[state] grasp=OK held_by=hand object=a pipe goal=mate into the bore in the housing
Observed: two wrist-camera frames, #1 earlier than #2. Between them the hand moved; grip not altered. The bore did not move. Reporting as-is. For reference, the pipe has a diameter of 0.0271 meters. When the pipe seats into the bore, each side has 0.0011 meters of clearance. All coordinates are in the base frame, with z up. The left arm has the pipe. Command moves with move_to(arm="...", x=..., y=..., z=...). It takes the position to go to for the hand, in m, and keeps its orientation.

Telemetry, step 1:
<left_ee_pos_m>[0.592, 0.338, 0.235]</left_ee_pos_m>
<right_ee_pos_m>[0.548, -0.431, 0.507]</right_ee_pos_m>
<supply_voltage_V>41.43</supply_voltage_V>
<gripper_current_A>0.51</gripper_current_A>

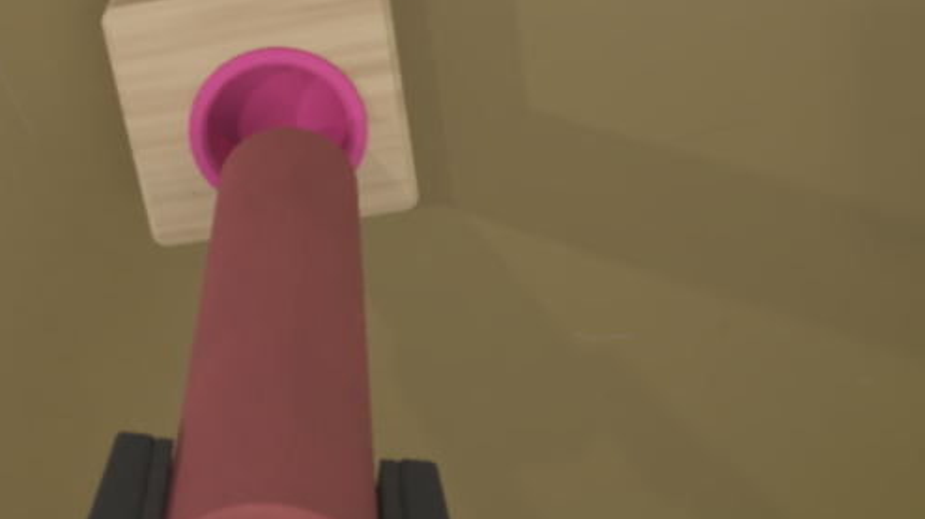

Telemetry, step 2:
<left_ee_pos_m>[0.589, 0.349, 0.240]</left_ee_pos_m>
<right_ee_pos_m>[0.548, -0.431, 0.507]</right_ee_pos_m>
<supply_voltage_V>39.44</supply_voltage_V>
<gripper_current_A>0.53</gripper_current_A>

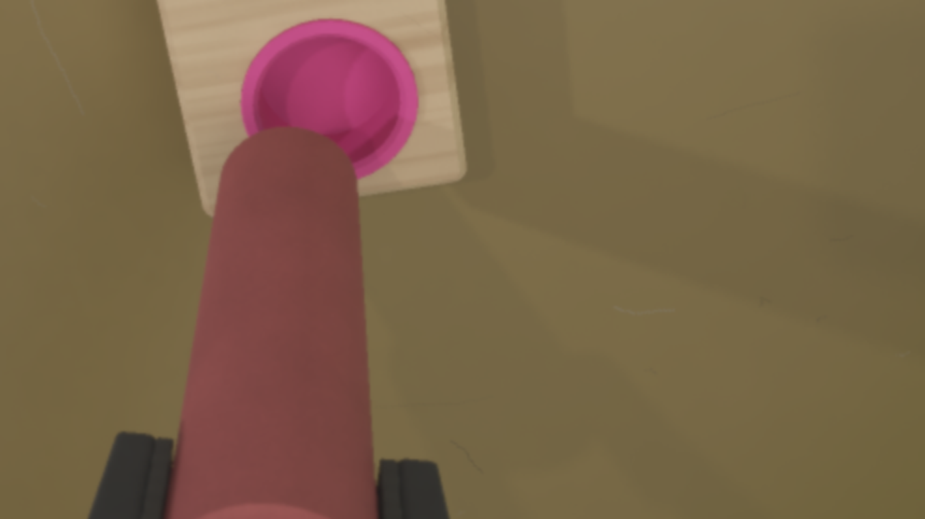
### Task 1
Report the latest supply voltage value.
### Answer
39.44 V
